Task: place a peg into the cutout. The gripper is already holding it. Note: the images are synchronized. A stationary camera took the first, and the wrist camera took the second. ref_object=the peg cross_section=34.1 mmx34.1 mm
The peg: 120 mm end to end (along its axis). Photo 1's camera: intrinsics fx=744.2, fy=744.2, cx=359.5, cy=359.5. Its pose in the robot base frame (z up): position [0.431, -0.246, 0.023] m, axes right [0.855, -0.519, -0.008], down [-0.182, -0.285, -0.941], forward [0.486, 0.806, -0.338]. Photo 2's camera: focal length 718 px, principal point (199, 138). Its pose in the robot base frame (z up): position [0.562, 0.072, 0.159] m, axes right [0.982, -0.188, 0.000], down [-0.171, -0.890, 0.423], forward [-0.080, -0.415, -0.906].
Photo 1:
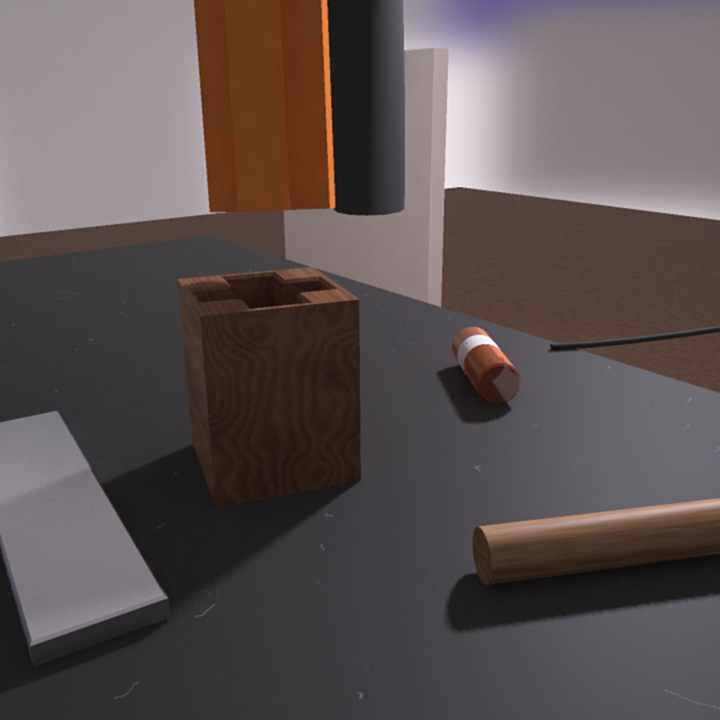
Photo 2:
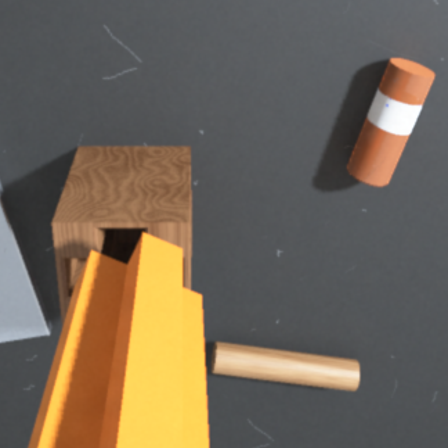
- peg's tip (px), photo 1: (273, 210)
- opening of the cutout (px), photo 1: (263, 288)
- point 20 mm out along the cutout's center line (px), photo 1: (259, 216)
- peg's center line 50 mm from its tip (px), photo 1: (263, 23)
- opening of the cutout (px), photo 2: (123, 279)
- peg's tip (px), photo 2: (138, 290)
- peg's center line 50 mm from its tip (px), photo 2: (125, 404)
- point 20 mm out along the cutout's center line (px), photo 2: (117, 320)
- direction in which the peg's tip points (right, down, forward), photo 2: [-0.02, -0.30, 0.95]
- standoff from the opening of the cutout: 19.9 mm
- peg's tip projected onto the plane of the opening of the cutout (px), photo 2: (143, 250)
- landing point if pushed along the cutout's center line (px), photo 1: (276, 278)
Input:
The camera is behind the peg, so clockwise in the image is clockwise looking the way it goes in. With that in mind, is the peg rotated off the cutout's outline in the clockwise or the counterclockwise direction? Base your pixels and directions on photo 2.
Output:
It's rotated off in the clockwise direction.
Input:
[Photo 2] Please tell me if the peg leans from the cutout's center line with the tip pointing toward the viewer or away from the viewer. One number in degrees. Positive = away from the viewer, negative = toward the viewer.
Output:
8
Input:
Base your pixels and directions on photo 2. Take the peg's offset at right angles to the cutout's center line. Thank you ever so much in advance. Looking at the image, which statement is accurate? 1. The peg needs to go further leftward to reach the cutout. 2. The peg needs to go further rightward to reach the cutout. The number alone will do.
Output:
1
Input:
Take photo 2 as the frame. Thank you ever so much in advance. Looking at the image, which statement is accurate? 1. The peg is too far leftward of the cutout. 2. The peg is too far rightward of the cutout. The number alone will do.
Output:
2
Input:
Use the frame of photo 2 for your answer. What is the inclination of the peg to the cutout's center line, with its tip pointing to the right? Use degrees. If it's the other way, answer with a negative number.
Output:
0
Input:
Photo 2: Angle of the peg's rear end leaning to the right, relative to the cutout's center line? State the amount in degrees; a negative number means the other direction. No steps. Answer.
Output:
0
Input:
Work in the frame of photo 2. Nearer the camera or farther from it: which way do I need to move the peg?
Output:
Farther from it.
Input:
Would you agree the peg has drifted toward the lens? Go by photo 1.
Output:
No
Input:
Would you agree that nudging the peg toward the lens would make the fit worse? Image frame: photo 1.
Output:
No
